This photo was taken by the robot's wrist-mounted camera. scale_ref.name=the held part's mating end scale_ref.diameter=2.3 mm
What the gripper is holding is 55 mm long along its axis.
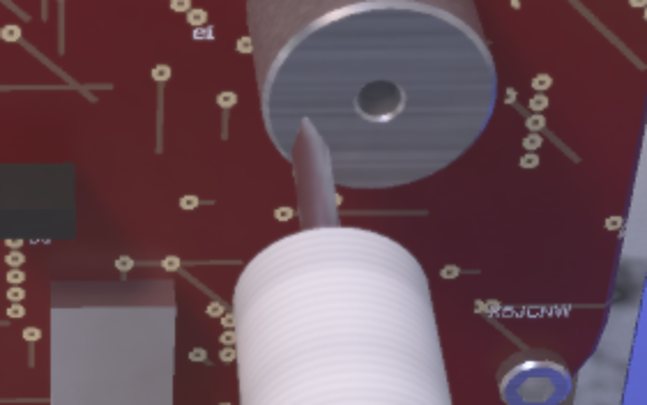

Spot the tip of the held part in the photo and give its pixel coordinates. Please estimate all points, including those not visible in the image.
[305, 118]
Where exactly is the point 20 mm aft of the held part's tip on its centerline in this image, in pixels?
[336, 339]
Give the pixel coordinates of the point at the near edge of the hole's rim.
[376, 83]
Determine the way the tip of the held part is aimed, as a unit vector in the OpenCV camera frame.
[0.02, -0.56, 0.83]
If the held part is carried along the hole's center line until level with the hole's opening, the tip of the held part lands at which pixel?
[297, 77]
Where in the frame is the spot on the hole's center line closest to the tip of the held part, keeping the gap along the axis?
[389, 142]
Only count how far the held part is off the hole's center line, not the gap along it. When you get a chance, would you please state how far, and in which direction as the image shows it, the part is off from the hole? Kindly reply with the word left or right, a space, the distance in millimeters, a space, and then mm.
left 4.9 mm
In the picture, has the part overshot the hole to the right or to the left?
It has overshot to the left.
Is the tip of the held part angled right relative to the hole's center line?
yes
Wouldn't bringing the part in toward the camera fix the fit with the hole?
No
